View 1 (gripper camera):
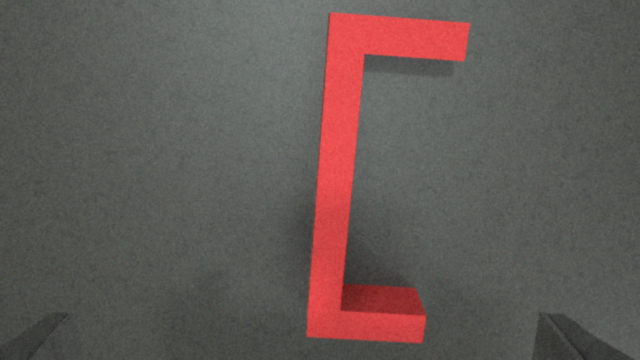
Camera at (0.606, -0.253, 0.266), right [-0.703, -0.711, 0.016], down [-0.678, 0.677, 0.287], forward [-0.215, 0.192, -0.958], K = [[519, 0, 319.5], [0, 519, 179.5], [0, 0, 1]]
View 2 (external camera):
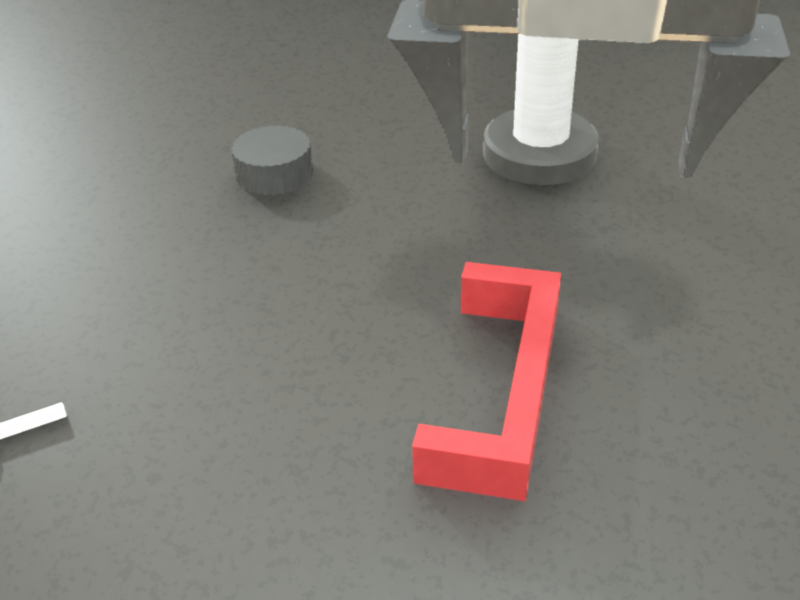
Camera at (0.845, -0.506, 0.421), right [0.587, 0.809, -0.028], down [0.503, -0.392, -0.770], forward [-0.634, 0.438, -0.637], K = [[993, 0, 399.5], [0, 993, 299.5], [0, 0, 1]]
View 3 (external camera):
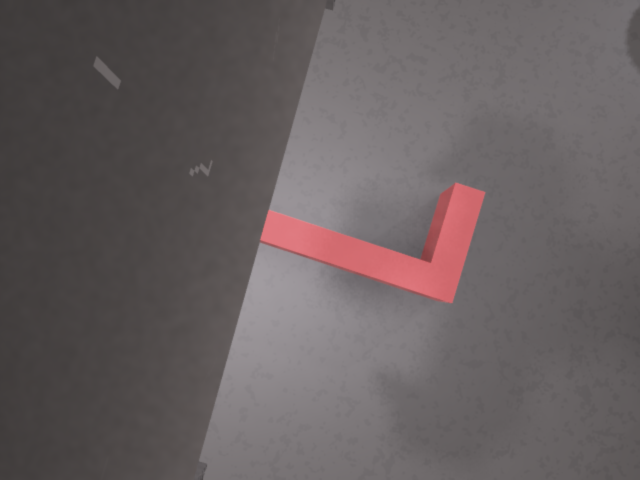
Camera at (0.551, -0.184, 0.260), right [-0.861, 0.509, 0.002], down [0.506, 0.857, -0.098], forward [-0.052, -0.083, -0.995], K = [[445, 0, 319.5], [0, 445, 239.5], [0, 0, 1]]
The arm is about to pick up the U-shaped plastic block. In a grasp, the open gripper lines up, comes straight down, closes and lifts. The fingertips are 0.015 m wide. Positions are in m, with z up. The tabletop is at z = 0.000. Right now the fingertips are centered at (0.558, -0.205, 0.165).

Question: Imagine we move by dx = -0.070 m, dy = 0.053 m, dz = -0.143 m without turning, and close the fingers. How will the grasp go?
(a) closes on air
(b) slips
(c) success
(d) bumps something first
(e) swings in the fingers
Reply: c

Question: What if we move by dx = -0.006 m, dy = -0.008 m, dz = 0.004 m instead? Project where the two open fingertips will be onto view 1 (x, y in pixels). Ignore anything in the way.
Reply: (120, 345) and (589, 346)

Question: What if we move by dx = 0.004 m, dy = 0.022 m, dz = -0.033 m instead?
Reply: (70, 309) and (419, 310)

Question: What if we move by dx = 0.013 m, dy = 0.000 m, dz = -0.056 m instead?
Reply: (123, 213) and (438, 215)

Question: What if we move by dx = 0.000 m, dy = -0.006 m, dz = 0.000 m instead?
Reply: (98, 323) and (556, 324)
